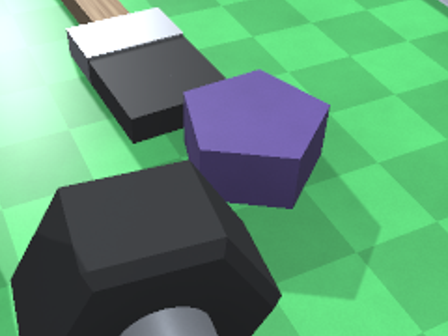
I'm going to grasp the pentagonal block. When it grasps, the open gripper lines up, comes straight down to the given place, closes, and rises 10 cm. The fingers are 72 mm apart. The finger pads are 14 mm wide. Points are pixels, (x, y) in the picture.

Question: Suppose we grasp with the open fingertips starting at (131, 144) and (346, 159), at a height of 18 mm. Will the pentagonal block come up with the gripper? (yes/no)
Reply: yes
